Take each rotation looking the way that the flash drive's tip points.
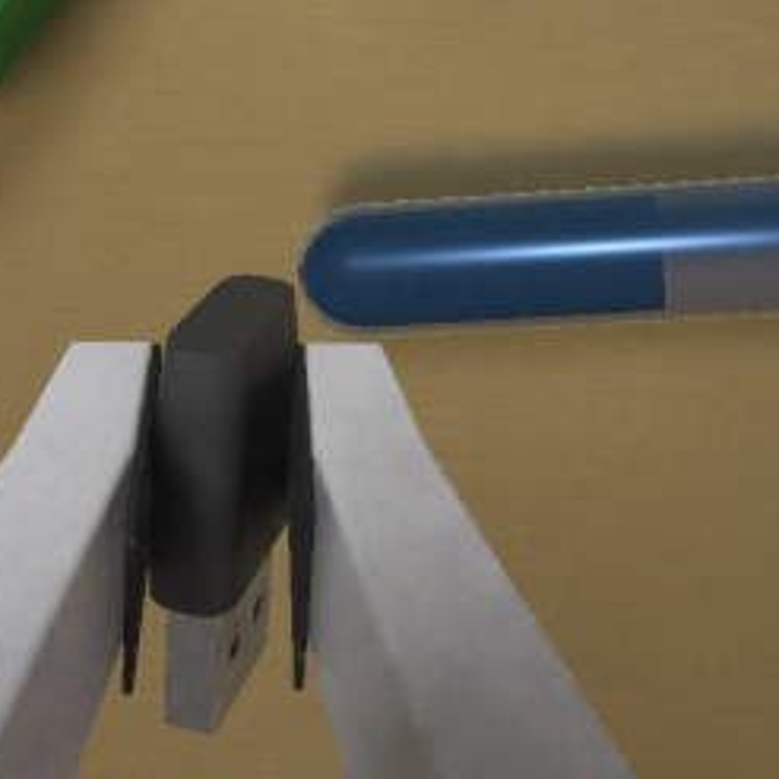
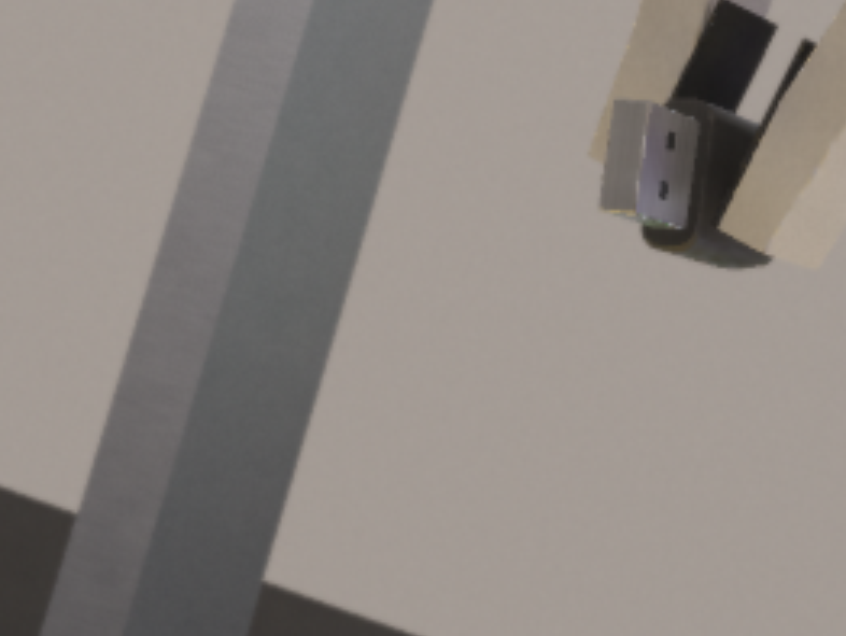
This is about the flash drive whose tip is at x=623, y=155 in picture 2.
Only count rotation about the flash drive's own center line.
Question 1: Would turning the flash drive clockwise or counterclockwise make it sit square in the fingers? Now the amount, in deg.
Counterclockwise, 21°
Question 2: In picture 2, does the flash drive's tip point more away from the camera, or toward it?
Toward
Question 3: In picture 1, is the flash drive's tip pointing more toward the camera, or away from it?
Away
